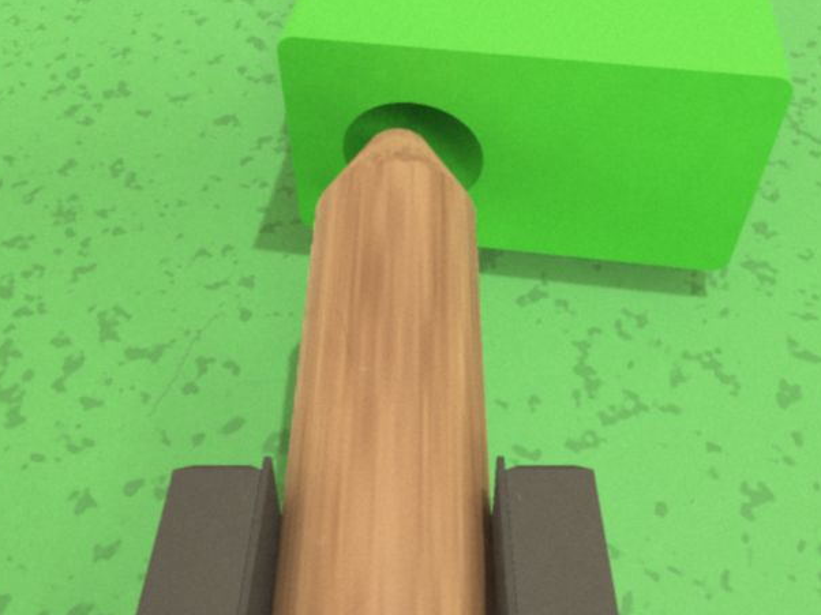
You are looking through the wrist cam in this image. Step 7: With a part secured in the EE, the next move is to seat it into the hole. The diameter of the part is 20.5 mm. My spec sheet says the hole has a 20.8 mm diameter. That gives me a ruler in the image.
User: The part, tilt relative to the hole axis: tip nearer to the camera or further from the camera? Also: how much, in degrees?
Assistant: 0°
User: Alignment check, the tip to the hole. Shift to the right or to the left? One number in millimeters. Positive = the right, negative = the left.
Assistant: 2
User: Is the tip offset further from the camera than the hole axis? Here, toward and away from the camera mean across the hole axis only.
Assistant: No
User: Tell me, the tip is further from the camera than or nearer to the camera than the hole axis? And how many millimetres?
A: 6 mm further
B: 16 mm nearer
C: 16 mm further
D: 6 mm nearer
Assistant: D
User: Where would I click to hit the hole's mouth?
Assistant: [412, 156]
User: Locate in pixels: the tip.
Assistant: [398, 149]
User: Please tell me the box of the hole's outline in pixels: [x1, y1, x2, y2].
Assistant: [342, 102, 483, 204]
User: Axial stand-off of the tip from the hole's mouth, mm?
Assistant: 5 mm
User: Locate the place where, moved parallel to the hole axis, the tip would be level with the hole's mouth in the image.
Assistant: [403, 125]
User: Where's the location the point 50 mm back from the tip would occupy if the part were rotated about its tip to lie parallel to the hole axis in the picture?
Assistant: [319, 505]
